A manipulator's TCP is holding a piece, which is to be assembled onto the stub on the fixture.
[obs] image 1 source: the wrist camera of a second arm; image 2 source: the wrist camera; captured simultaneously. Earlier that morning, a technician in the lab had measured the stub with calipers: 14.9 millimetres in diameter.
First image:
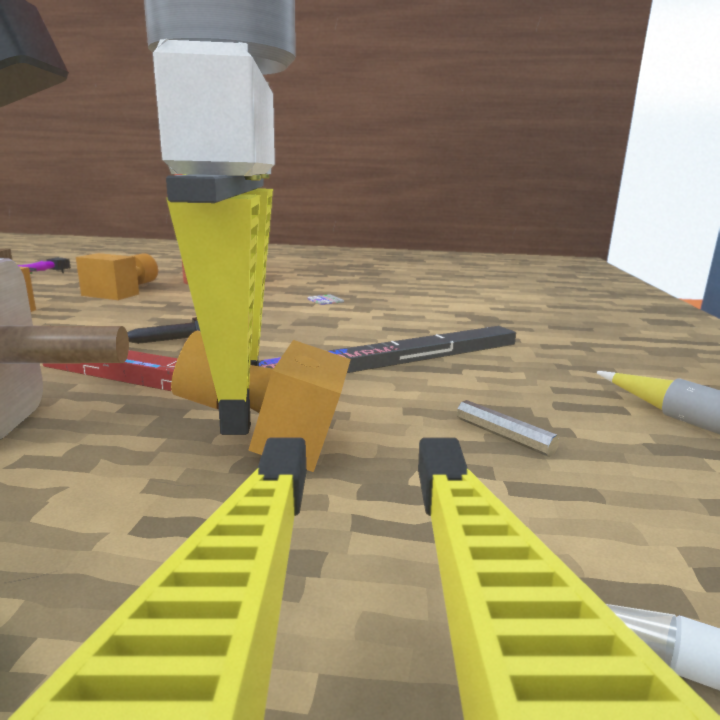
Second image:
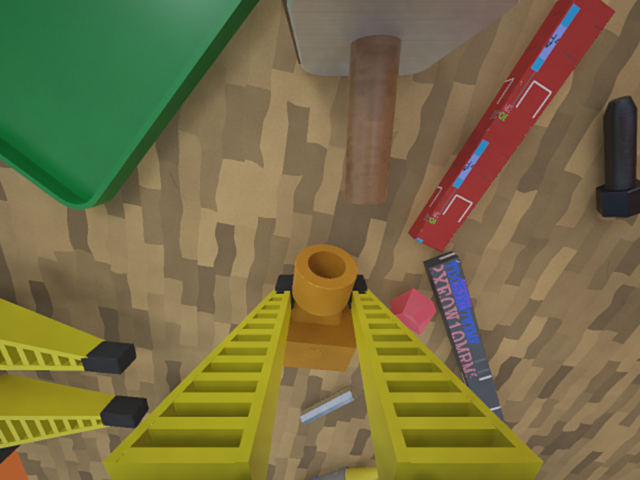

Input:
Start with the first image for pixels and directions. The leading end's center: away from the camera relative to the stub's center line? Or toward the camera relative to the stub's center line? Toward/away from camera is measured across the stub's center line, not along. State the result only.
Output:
toward
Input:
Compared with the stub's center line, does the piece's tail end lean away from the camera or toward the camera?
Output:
toward
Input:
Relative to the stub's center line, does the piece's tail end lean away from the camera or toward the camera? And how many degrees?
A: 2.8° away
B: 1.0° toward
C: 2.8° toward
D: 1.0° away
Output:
C
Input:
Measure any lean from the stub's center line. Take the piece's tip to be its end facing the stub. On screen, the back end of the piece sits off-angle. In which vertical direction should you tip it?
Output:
Up
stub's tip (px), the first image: (122, 344)
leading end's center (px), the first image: (186, 362)
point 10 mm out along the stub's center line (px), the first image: (148, 344)
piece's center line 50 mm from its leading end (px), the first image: (310, 404)
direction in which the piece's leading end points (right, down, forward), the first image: [-0.95, -0.32, -0.04]
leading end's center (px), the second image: (327, 264)
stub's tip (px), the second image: (364, 199)
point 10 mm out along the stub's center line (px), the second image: (363, 226)
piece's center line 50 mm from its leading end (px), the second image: (311, 329)
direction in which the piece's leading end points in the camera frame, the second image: [0.15, -0.77, -0.62]
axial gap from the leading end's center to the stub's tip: 27.5 mm
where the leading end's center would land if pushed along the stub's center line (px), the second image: (327, 198)
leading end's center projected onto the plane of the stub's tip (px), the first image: (111, 362)
